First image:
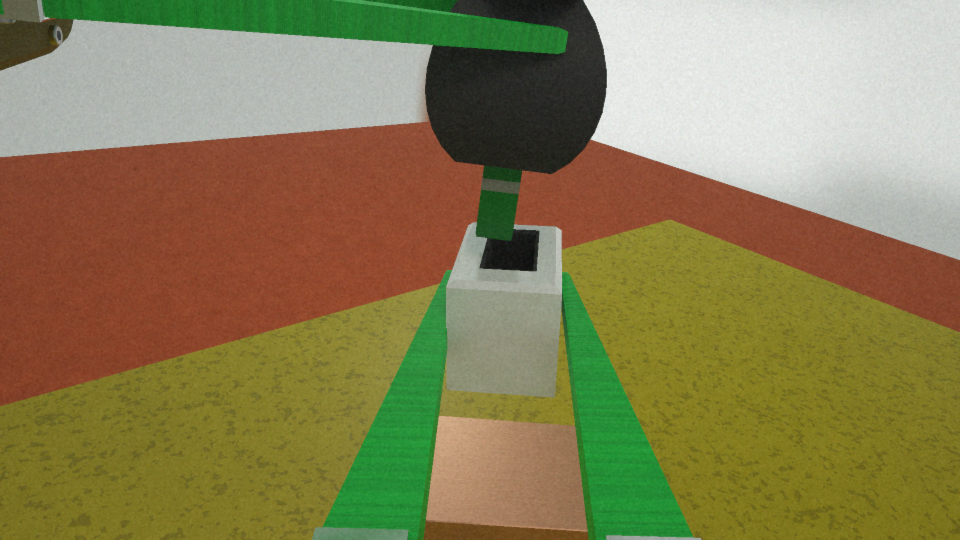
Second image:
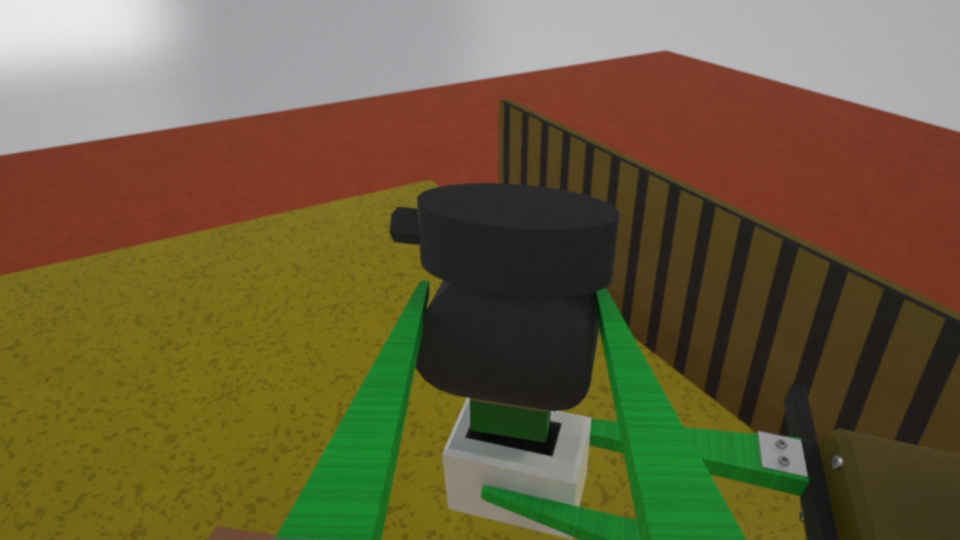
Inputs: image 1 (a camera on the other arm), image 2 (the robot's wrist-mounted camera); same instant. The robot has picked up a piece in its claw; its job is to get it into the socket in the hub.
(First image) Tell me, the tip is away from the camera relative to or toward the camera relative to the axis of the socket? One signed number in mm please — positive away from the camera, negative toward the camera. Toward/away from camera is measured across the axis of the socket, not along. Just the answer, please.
0
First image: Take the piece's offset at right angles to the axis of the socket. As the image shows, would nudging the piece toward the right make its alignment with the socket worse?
No
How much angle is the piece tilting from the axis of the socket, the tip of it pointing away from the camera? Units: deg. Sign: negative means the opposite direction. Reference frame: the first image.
1
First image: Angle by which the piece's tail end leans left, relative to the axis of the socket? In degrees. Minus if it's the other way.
-6
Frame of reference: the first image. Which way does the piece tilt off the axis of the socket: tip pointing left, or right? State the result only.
Left
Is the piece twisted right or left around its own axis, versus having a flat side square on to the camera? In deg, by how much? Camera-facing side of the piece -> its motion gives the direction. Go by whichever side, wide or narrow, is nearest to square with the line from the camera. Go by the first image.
Right, 1°
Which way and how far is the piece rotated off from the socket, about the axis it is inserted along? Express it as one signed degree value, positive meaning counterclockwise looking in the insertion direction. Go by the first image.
+4°
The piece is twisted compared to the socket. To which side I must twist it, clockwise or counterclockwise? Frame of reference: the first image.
Clockwise
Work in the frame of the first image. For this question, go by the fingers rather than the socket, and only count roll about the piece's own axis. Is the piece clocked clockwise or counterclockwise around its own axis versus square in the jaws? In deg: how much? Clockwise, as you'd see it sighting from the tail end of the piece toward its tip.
Clockwise, 11°
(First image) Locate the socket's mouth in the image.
(511, 248)
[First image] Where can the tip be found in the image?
(494, 222)
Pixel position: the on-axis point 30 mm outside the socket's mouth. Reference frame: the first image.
(515, 146)
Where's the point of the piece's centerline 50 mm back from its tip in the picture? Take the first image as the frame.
(519, 40)
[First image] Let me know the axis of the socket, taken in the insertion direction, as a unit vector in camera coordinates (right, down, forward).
[-0.02, 0.91, 0.41]
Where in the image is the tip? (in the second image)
(510, 426)
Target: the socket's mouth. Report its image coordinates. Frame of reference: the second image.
(513, 430)
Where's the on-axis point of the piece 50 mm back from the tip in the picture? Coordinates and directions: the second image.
(513, 304)
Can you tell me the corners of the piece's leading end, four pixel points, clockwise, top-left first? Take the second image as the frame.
(478, 412), (548, 423), (544, 442), (472, 430)
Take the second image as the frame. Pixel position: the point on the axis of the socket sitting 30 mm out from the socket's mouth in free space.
(512, 369)
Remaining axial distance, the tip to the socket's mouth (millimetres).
8 mm
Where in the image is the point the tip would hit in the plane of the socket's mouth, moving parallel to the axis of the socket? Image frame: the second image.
(510, 441)
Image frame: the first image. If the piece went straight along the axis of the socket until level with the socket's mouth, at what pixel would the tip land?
(493, 247)
